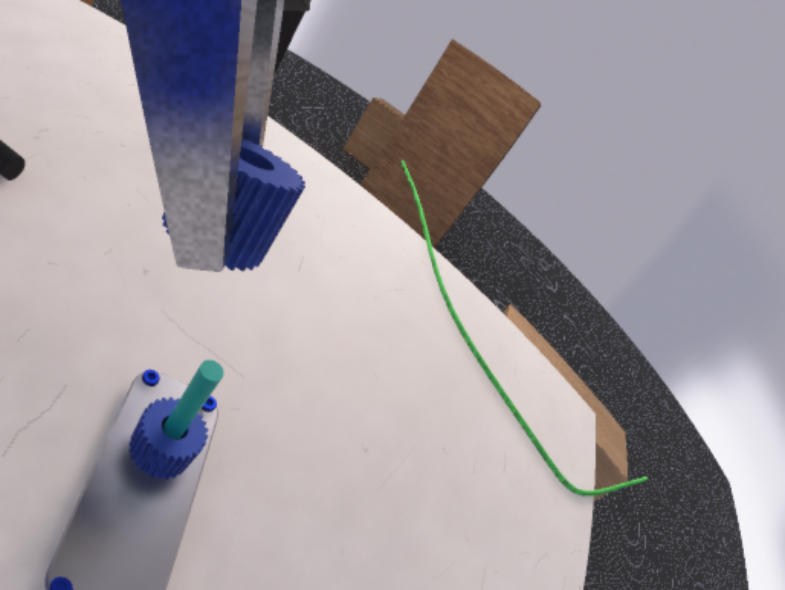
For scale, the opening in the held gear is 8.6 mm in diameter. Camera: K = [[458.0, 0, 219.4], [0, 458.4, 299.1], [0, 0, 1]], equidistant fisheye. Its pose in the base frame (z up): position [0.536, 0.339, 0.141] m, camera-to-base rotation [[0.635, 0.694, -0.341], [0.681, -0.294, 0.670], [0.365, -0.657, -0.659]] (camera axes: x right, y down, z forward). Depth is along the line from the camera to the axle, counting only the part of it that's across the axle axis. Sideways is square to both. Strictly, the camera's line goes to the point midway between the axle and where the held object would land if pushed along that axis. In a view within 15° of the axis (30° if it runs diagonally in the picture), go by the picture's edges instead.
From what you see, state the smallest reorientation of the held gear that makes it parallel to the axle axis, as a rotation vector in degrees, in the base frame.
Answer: [7, 4, 0]
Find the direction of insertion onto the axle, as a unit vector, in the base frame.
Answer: [0.00, 0.00, -1.00]
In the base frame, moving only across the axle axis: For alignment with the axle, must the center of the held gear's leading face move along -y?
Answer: No
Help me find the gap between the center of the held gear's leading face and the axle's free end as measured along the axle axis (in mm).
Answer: 36.2 mm
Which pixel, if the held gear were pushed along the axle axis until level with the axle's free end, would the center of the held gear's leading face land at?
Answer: [161, 346]
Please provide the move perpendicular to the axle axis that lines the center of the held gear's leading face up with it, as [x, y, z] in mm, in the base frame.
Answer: [11.8, 7.4, 0.0]
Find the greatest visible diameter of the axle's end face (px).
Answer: 26 px
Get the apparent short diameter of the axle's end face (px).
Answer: 19 px
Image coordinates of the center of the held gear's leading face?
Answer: [213, 235]
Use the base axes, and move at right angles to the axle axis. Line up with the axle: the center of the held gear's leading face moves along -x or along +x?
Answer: +x
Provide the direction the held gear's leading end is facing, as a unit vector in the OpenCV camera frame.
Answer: [-0.40, 0.73, 0.55]
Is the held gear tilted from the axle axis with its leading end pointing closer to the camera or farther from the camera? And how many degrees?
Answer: Closer, 8 degrees
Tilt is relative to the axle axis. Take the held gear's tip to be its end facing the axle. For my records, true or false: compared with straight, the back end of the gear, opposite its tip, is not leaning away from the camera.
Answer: False
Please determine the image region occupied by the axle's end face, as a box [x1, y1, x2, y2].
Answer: [200, 359, 223, 381]
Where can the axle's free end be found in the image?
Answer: [212, 370]
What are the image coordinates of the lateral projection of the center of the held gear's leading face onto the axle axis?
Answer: [277, 267]
